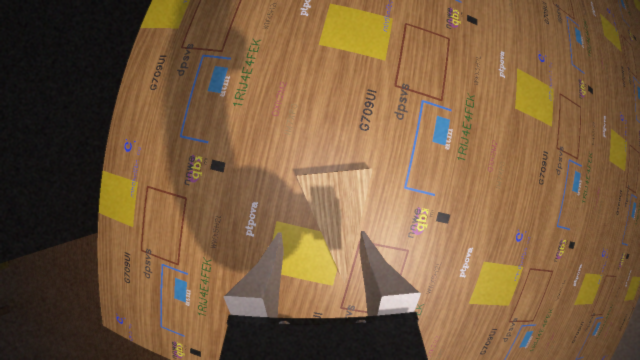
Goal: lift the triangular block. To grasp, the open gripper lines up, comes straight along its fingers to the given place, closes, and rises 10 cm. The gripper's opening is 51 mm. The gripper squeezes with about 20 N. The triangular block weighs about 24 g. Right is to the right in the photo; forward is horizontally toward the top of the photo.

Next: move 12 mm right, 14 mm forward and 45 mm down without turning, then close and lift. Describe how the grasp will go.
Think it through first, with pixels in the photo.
Open fingertips: [304, 210] and [367, 209]
Their height above the table: 8 mm
Way in: clear.
The fingers overlap it by 11 mm from their tips.
Width at the pads: 44 mm
Once gripped, the pads press on it about 20° from head-on.
Weight: about 24 g
Center of mass: [337, 210]
The pads can hold that.
Answer: It's held firmly, and lifts cleanly.

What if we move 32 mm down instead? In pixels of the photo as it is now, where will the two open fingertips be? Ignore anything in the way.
[288, 230] and [354, 229]

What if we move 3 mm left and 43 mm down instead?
[285, 227] and [348, 226]

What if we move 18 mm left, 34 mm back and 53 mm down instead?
[270, 262] and [329, 262]
